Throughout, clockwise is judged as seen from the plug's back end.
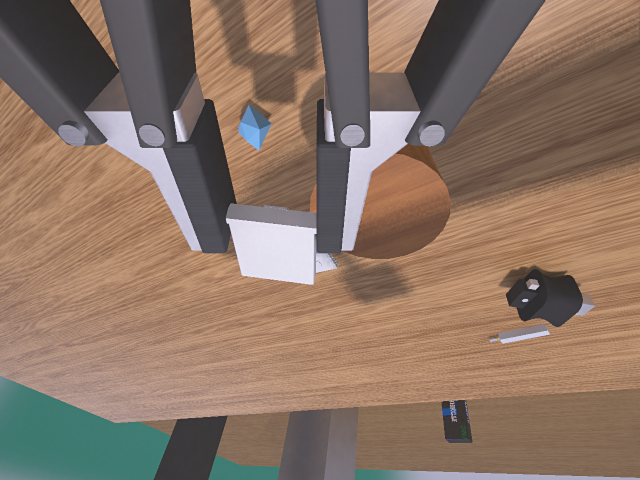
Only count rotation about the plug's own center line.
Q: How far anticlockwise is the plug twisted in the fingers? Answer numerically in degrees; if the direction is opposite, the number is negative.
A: -9
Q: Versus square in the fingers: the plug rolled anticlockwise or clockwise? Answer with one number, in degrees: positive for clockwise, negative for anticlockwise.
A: 9
